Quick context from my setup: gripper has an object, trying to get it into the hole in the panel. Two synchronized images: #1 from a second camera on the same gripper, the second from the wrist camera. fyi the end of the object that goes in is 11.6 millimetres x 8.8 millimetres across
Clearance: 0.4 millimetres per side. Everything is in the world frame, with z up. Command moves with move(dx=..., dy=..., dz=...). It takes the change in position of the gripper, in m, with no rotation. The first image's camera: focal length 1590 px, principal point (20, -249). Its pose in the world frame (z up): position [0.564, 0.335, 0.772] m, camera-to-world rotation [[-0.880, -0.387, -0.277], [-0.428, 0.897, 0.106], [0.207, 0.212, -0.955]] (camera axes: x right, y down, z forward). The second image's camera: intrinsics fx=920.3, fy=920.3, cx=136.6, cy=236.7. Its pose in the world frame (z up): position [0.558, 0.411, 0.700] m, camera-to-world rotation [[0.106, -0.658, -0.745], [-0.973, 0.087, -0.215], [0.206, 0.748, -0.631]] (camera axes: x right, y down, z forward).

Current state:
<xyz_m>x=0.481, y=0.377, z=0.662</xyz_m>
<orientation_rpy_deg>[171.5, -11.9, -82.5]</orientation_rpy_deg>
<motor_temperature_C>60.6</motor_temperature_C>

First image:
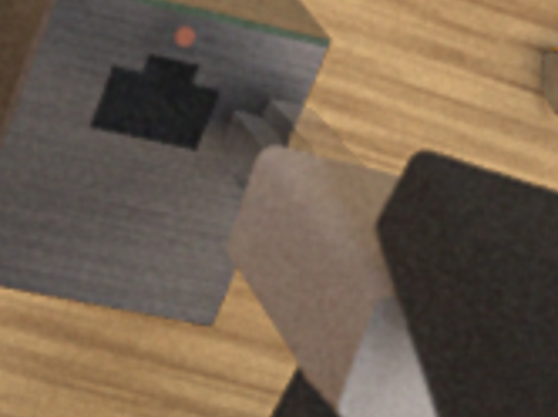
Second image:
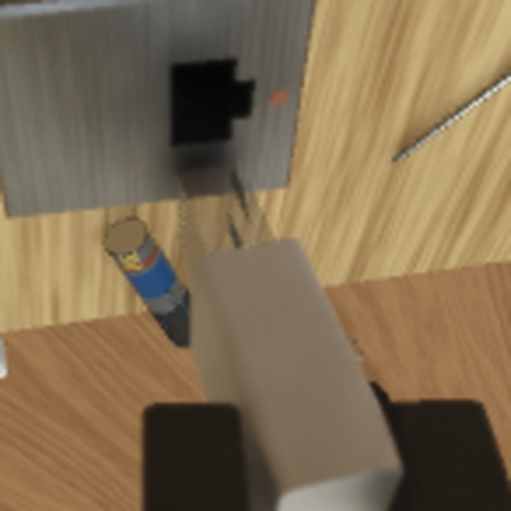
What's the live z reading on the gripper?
0.662
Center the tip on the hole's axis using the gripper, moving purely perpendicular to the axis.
move(dx=0.013, dy=0.002, dz=0.000)
